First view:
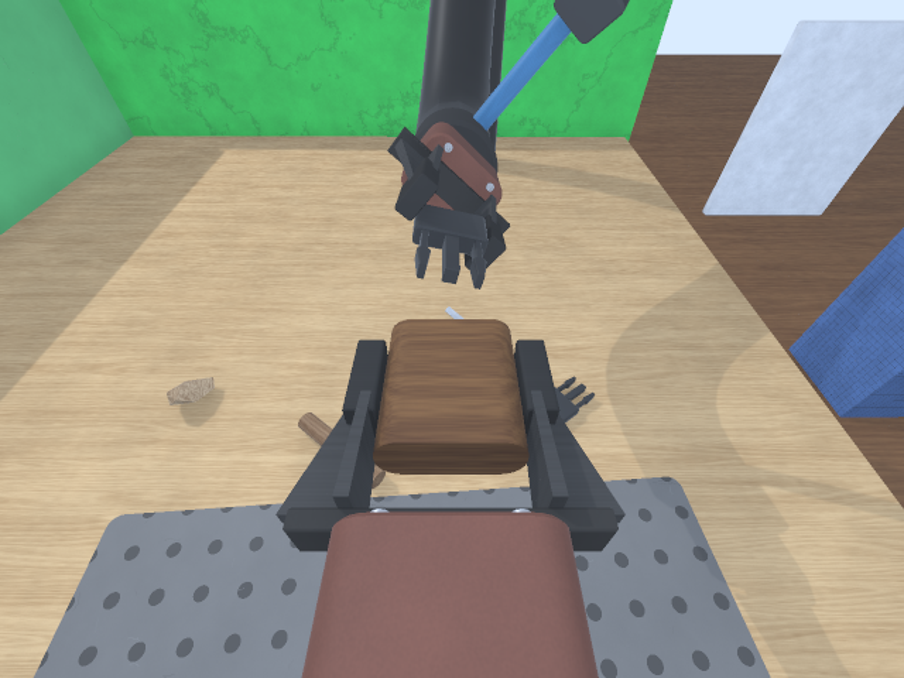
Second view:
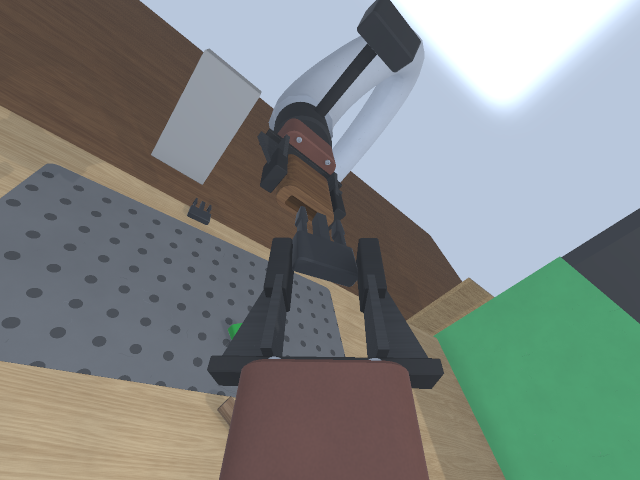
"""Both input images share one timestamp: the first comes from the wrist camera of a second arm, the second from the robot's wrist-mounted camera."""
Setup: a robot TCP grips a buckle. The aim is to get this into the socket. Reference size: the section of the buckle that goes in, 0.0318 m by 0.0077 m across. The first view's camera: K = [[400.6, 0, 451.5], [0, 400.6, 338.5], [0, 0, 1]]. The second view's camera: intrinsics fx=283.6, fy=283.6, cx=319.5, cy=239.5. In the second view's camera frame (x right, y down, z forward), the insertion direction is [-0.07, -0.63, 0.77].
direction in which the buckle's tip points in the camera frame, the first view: [0.01, 0.71, -0.70]
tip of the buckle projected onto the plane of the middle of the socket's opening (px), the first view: (450,314)
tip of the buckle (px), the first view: (450,276)
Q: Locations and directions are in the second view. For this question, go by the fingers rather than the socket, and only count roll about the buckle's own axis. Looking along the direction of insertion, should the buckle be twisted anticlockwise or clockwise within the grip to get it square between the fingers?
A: anticlockwise
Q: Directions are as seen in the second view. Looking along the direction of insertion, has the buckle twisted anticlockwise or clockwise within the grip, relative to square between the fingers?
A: clockwise
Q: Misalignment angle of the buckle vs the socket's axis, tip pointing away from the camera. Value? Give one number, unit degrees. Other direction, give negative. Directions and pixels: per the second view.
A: 0
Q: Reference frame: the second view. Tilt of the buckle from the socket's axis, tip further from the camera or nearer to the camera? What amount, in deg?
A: 0°
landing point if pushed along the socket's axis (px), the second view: (316,198)
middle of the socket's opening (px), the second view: (305,211)
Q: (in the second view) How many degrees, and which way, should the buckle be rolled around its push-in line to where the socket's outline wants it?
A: 13° clockwise.
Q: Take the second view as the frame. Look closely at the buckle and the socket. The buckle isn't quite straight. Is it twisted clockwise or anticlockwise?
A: anticlockwise
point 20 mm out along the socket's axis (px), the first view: (449,306)
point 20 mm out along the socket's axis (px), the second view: (306,227)
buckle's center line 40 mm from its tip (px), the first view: (450,228)
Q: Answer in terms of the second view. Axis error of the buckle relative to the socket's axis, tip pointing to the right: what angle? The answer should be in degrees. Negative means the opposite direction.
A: -1
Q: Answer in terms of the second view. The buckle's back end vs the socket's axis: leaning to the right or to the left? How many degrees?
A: right, 1°
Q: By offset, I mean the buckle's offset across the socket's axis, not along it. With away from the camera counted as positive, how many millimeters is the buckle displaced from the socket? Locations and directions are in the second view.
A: -10 mm
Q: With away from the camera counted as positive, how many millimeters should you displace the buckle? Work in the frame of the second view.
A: 10 mm
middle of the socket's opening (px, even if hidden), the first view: (448,338)
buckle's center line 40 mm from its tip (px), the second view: (325,260)
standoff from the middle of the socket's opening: 24 mm
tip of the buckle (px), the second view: (318,217)
